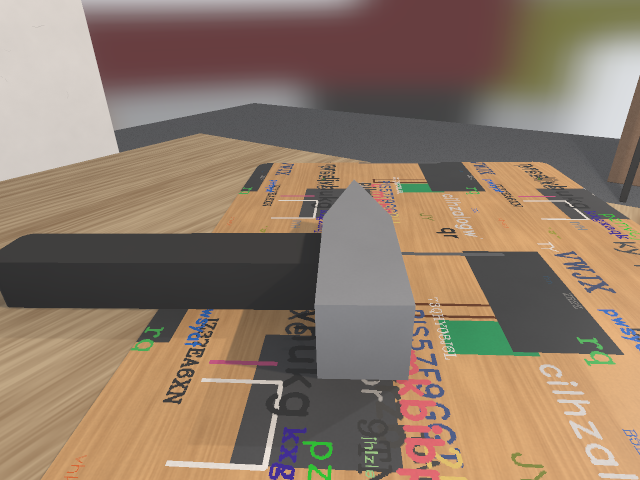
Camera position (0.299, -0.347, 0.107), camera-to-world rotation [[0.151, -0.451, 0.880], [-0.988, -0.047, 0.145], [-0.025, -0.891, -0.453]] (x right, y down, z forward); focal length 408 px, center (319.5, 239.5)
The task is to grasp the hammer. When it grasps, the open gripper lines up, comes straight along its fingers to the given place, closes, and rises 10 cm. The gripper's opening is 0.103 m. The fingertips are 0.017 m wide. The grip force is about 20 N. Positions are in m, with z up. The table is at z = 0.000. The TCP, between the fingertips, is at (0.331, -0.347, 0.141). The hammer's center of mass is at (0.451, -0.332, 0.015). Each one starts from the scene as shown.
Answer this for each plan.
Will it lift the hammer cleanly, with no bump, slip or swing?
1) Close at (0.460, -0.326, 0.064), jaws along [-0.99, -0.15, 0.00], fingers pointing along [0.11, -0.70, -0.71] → No.
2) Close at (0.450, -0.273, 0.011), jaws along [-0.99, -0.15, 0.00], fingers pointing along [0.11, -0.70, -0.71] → No.
